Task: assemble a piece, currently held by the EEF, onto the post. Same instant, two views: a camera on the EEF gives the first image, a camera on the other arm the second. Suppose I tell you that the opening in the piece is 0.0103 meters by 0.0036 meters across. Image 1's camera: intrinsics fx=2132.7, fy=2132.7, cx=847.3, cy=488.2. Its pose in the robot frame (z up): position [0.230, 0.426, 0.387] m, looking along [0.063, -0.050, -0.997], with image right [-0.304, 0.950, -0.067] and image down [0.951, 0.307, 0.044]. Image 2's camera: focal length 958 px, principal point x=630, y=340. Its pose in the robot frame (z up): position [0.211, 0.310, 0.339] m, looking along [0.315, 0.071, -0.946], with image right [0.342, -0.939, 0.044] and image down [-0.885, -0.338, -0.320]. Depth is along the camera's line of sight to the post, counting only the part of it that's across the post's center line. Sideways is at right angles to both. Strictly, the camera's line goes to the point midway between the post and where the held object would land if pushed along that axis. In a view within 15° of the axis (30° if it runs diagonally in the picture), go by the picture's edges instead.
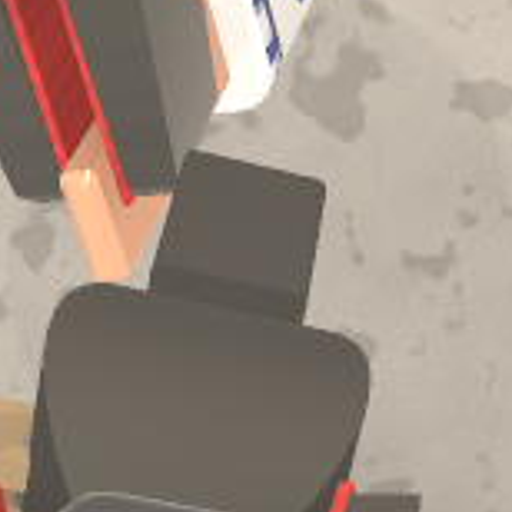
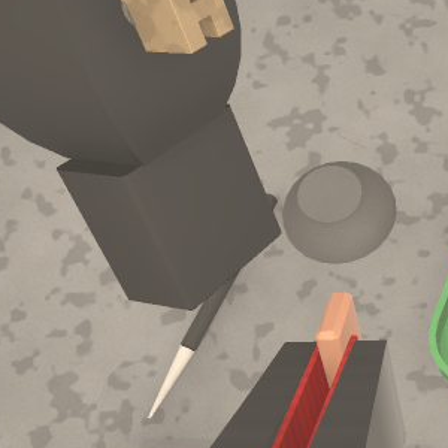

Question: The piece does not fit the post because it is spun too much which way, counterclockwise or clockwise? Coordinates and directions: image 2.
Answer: clockwise
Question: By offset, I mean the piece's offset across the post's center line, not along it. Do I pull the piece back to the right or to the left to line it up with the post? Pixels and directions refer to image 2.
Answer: right
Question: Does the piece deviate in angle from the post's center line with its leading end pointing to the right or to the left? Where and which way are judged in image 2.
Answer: right
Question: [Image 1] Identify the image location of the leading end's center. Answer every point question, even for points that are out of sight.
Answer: x=237, y=261
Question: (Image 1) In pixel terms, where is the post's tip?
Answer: x=92, y=232
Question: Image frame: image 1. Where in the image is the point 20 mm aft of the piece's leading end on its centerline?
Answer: x=205, y=404
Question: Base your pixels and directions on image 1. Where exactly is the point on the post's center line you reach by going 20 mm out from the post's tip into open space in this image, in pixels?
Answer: x=15, y=368
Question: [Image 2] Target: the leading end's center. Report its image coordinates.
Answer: x=208, y=266
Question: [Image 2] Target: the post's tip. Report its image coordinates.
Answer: x=333, y=311
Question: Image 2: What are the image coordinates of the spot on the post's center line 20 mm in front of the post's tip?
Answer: x=296, y=170
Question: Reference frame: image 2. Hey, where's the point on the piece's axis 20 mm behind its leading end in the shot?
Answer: x=135, y=113
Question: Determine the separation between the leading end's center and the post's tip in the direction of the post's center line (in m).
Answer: 0.0077
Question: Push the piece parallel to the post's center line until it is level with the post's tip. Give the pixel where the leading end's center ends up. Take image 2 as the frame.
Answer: x=226, y=316
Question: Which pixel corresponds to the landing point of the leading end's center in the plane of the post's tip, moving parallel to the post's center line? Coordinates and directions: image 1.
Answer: x=259, y=212
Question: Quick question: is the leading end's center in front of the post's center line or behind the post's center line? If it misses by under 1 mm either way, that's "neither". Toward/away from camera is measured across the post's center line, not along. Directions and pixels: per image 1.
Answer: in front
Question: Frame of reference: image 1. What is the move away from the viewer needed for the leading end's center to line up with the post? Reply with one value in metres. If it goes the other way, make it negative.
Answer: 0.0083
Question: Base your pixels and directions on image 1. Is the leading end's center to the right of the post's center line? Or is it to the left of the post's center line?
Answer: right
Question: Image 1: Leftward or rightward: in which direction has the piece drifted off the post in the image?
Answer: Rightward
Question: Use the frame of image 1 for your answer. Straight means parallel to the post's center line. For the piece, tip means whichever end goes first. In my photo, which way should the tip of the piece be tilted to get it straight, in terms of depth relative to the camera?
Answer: Toward the camera
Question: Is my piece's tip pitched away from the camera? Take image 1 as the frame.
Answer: Yes.
